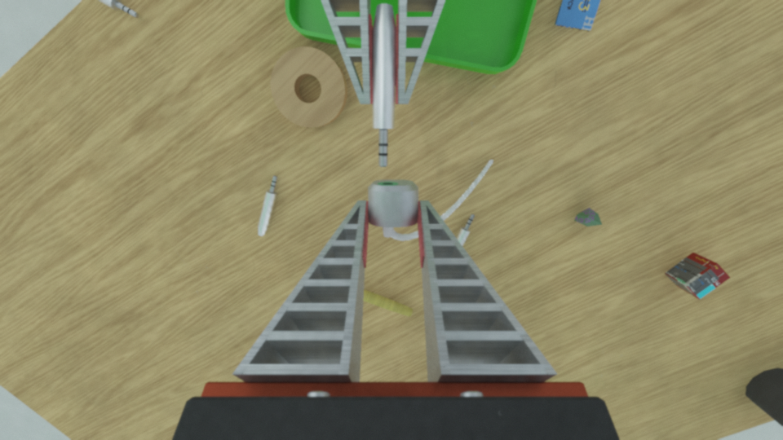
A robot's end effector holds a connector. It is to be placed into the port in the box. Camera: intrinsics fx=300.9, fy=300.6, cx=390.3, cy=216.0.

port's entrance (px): [387, 183]
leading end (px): [383, 166]
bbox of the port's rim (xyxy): [382, 182, 393, 184]
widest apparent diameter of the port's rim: 11 px
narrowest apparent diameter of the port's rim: 2 px
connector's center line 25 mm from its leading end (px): [383, 96]
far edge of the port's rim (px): [387, 182]
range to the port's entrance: 12.1 cm
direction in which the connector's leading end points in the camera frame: [-0.02, 0.96, 0.29]
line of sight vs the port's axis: 80°
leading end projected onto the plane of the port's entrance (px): [383, 185]
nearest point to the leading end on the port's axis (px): [387, 165]

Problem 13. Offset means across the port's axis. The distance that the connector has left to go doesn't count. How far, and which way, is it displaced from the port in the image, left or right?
2 mm left

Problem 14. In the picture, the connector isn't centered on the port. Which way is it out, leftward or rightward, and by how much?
Leftward, 2 mm

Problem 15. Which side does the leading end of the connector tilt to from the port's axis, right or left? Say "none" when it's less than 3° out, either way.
none

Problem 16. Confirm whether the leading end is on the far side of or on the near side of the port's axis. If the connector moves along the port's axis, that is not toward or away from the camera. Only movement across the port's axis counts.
near side

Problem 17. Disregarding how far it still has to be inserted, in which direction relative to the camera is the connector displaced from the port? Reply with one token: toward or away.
toward
